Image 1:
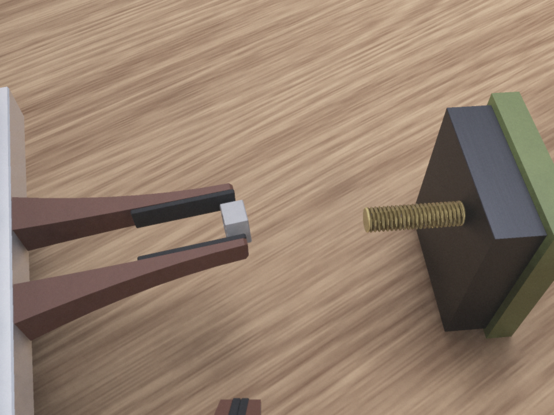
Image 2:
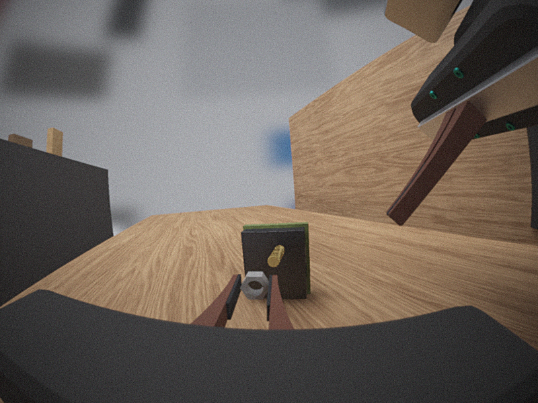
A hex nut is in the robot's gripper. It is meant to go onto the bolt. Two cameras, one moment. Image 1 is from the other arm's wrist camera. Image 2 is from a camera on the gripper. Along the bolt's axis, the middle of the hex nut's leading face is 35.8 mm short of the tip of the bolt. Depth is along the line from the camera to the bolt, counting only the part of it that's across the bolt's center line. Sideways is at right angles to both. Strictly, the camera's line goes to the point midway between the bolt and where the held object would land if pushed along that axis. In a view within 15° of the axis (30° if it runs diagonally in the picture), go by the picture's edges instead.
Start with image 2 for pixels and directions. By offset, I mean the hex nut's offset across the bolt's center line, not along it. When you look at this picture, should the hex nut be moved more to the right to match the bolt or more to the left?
right
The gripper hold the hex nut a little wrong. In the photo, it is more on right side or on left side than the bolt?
Left side
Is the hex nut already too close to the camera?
No
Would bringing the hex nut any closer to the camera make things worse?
No
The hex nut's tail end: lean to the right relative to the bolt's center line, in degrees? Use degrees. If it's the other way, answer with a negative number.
8
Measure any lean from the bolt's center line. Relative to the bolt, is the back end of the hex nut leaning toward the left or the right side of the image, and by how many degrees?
Toward the right side, 8 degrees
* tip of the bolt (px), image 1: (365, 220)
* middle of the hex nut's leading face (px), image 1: (246, 221)
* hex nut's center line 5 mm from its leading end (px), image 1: (230, 224)
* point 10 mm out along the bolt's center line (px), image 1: (332, 222)
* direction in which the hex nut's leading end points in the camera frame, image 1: [0.97, -0.21, 0.13]
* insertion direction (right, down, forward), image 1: [1.00, -0.07, 0.06]
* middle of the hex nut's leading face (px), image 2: (255, 282)
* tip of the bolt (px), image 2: (273, 261)
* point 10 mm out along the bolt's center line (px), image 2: (270, 266)
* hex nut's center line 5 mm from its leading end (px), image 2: (255, 286)
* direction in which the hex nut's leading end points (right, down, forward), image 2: [0.04, -0.09, 1.00]
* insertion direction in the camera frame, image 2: [0.19, -0.07, 0.98]
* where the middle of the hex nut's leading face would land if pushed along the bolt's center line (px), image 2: (269, 261)
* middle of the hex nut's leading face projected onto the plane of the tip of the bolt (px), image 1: (363, 213)
